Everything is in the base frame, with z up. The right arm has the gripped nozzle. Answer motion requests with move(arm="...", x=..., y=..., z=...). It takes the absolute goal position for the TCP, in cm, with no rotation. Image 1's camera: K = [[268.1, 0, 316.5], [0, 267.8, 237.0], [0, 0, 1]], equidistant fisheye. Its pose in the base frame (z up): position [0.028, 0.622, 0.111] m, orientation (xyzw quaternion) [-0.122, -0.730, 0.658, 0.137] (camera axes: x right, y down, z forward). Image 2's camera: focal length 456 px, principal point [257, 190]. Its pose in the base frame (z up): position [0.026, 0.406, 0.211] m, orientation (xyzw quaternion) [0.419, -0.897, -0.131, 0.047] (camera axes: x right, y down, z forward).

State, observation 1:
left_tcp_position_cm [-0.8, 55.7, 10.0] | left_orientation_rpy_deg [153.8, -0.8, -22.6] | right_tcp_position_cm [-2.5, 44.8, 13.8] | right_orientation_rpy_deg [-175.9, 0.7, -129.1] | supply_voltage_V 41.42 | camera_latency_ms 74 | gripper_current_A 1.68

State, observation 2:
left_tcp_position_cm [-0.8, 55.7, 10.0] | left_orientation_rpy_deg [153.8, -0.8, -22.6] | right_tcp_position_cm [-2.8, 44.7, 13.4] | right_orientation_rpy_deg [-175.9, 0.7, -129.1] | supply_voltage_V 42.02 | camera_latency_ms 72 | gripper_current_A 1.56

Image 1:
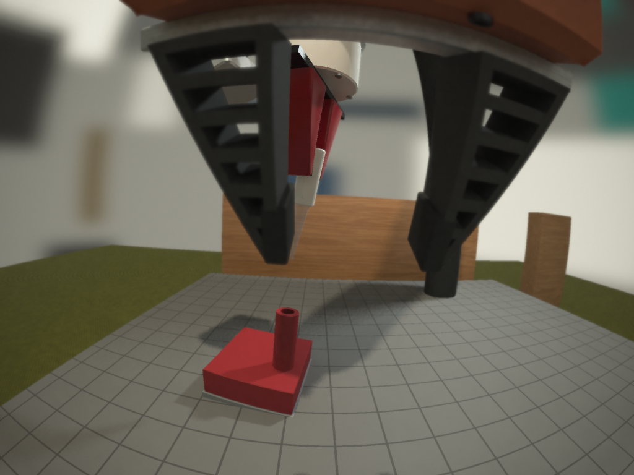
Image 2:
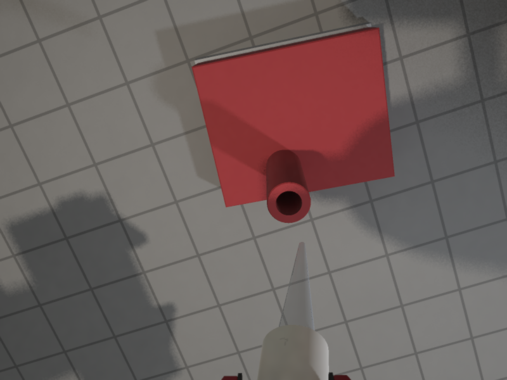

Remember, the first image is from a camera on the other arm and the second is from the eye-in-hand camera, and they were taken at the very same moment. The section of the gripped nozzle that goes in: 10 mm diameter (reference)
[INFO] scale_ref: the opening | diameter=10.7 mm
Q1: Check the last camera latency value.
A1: 72 ms
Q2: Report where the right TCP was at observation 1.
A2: [-2.5, 44.8, 13.8]
